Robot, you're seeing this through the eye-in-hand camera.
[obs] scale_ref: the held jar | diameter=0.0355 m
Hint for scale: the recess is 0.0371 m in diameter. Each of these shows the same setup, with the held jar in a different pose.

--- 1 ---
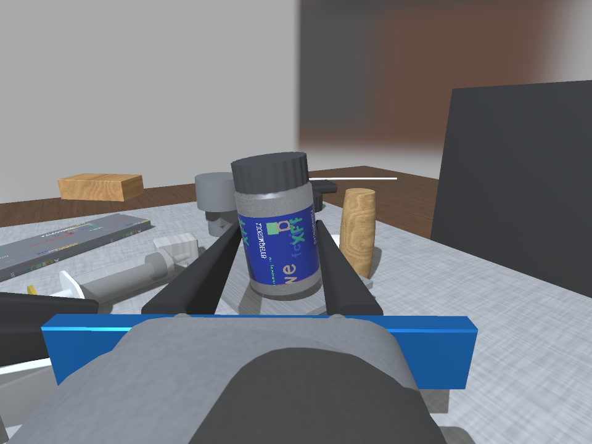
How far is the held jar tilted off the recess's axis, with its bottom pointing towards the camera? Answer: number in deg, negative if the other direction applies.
-0.1
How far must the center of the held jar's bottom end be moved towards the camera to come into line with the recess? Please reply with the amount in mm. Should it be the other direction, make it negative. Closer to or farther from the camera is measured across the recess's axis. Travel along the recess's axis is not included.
-2
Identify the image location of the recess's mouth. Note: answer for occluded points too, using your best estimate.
[285, 281]

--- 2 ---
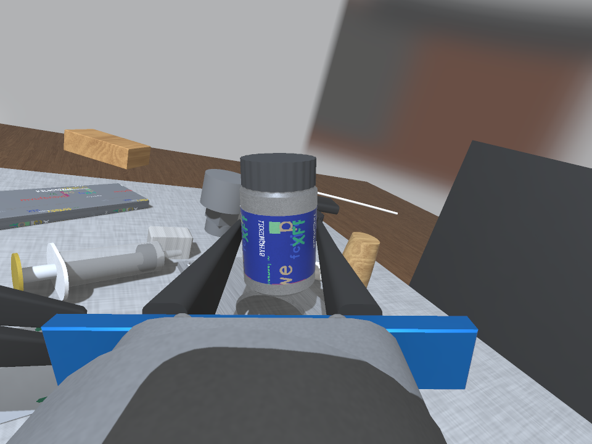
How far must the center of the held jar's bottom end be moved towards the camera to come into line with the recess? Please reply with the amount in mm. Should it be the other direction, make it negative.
3
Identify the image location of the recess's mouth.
[272, 310]

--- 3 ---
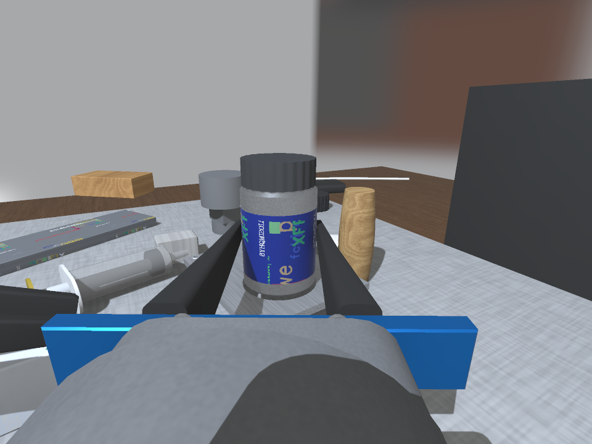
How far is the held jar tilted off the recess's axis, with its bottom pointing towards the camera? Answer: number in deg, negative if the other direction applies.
0.0
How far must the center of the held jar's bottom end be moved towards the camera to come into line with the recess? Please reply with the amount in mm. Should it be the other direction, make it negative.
0
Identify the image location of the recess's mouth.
[279, 280]
